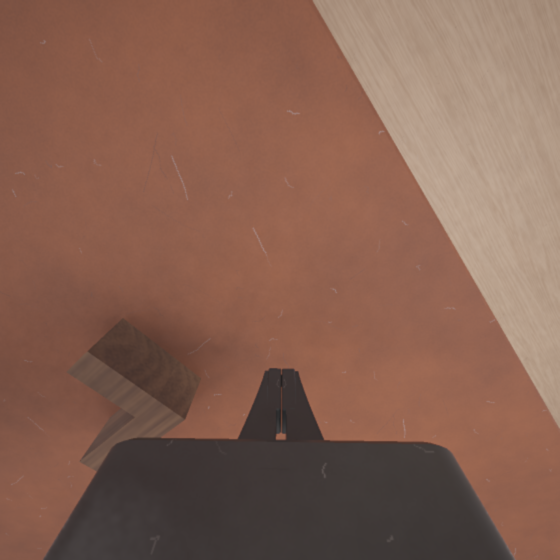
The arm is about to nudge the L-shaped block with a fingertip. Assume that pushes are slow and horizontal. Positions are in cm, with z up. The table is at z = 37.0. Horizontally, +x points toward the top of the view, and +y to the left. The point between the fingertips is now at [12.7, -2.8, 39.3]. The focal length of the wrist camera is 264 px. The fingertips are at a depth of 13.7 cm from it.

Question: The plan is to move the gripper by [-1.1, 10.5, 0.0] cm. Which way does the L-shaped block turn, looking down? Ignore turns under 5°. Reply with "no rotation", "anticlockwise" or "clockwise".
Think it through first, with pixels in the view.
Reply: The push goes from [281, 379] to [86, 393].
In the view, it goes mostly left.
The center of mass is at [138, 401]. Projected to the push's height, it's at [130, 412].
The push's line passes above the center of mass.
Pushing left, above the center of mass, turns it counterclockwise.
Answer: anticlockwise
